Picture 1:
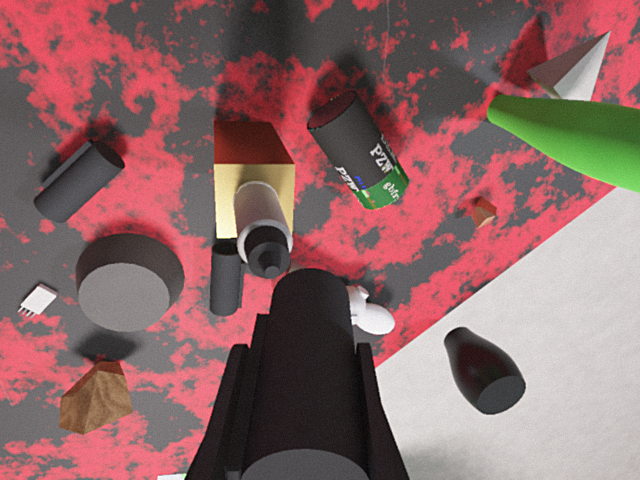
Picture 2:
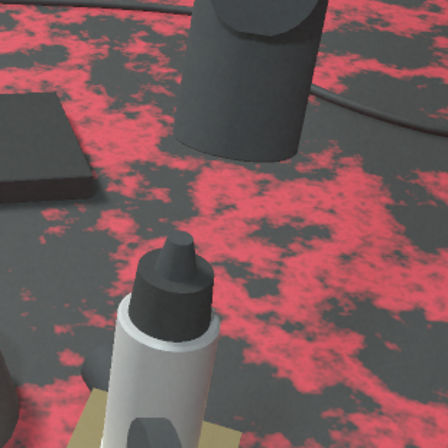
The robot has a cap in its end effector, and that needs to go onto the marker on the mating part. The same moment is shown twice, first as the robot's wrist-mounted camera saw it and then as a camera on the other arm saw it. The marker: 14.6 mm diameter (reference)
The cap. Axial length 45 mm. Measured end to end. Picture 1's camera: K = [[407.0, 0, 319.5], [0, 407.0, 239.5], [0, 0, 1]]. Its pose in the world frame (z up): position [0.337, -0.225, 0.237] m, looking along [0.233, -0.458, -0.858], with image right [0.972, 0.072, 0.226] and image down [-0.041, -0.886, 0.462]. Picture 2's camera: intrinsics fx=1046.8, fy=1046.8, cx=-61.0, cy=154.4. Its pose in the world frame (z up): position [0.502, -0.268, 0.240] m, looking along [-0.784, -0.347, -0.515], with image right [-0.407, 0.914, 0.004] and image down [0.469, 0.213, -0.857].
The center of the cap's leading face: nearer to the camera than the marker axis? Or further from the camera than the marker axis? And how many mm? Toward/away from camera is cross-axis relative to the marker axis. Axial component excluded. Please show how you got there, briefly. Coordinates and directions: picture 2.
Picture 2: leading end at [233, 142], marker at [180, 237]
Picture 1: leading end at [310, 300], marker at [272, 272]
Let g be the gap along the axis, d the offset away from picture 2's camera, and s the offset to the right in picture 2
s ≈ 5.9 mm
In picture 2 it looks 15.7 mm out along the axis: 0.82 g + 0.57 d - 0.01 s = 15.7
In picture 1 it looks 7.4 mm across the axis (right is positive): -1.0 d + 0.09 s = 7.4
Solving: g = 24.0 mm, d = -6.9 mm
Answer: 6.9 mm nearer

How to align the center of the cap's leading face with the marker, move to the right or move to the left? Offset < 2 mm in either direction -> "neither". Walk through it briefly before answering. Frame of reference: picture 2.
Leading end at [233, 142], marker at [180, 237]
Gap along the axis ≈ 23.8 mm
Pushed straight on, it lands at [212, 267]
Its miss has a component of 36.0 px to the right
Scale that way ≈ 6.13 px/mm
Offset = 36.0 / 6.13 = 5.9 mm
Answer: Left

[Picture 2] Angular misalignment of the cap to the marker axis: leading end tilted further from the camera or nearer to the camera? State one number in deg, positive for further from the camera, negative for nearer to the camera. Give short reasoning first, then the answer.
If it were straight, the cap would be seen about 61° from end-on
It's seen about 74° from end-on
Its rear end leans 74 - 61 = 13° further from the camera, so its leading end points nearer to the camera
Answer: -13
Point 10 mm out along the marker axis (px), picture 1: [276, 291]
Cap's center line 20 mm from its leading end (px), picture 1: [308, 360]
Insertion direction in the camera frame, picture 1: [-0.23, -0.46, 0.86]
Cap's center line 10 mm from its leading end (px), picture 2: [245, 79]
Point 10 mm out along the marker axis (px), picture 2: [188, 188]
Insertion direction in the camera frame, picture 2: [0.00, 0.86, 0.52]
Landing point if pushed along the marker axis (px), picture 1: [293, 251]

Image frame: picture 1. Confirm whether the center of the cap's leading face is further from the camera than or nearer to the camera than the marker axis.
Nearer

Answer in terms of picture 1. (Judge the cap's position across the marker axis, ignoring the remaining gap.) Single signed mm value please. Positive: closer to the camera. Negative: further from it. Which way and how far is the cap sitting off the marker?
4.8
